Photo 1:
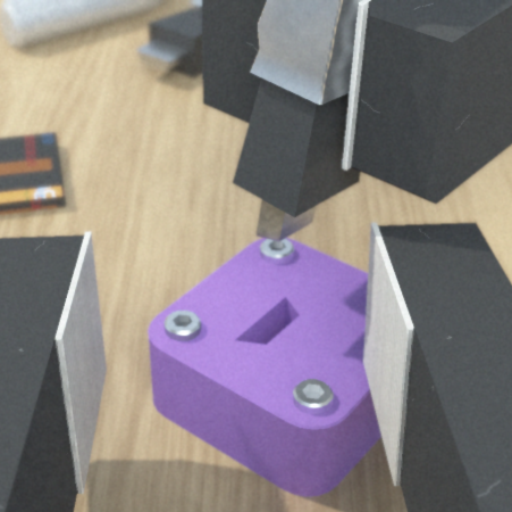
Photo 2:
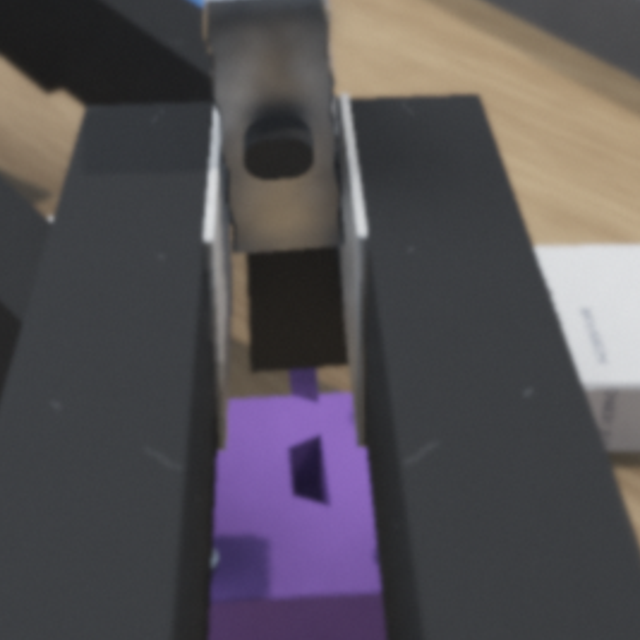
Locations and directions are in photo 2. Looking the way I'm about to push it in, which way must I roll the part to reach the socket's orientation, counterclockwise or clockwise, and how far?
Counterclockwise, 3°.
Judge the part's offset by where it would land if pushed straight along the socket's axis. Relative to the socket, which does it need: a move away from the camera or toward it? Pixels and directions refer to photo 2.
away
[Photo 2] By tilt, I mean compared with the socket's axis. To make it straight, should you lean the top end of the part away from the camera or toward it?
away
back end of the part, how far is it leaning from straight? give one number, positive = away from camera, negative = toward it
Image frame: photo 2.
-7°
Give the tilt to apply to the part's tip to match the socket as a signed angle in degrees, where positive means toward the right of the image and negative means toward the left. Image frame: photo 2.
-3°
